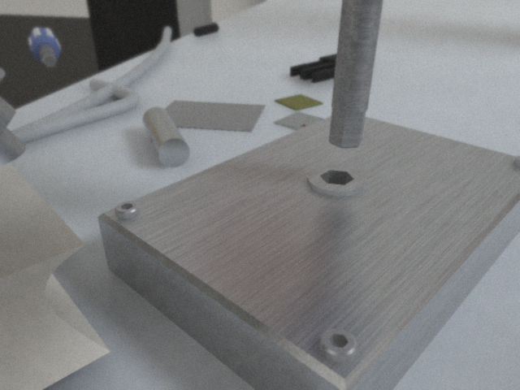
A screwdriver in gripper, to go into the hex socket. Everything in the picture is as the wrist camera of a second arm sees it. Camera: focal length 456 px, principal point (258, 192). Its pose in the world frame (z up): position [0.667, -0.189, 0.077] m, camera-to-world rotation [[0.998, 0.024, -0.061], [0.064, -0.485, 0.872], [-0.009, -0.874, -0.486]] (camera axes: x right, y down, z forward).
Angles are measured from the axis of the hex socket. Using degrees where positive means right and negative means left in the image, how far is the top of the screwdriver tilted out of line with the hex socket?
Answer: 1.7°
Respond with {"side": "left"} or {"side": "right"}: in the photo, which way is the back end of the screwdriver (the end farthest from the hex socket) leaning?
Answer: {"side": "right"}
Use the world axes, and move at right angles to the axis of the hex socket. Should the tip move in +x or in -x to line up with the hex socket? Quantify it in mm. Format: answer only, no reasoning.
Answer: 1.5 mm -x
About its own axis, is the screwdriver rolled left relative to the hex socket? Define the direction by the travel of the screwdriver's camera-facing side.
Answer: no
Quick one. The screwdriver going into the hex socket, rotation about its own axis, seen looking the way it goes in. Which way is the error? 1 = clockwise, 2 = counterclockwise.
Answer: 2
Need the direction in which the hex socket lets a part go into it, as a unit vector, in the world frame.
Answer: [0.00, 0.00, -1.00]
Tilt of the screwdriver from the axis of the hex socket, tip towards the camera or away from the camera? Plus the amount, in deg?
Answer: 1.1° towards
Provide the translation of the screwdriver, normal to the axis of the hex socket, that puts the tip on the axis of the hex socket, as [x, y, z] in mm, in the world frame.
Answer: [-1.5, -1.2, 0.0]
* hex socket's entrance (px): (336, 177)
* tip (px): (345, 143)
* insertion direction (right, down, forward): [0.01, 0.87, 0.49]
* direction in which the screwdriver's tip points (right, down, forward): [-0.02, 0.88, 0.47]
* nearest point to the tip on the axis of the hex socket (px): (339, 144)
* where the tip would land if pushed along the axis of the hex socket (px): (342, 175)
